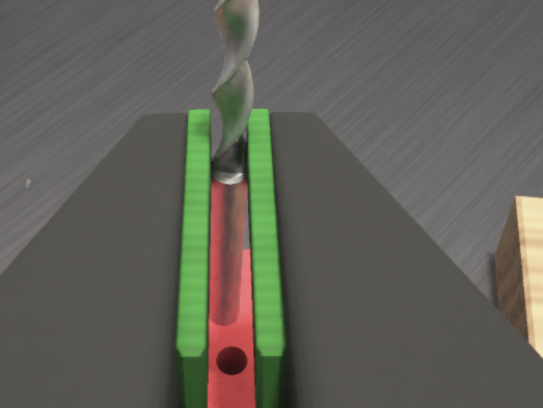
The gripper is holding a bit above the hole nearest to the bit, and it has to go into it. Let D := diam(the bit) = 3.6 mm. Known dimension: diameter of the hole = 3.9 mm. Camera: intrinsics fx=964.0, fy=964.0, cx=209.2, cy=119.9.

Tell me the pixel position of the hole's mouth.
(231, 360)

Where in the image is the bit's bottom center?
(223, 313)

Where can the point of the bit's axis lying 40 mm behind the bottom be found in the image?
(234, 60)

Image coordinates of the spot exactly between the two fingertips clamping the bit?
(228, 135)

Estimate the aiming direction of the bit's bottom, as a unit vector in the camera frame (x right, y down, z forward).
[-0.01, 0.67, 0.74]

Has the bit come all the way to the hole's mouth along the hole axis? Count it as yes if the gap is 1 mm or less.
no

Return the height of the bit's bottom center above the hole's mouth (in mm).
11.1 mm

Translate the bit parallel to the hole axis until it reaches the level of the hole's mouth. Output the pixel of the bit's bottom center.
(224, 360)

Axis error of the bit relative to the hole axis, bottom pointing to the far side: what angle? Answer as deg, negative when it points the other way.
-0.8

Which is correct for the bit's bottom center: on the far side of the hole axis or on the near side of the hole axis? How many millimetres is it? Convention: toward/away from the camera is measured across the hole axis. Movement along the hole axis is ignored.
far side, 0.1 mm

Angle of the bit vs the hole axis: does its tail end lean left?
no

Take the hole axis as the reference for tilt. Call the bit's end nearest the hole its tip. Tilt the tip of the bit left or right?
Right
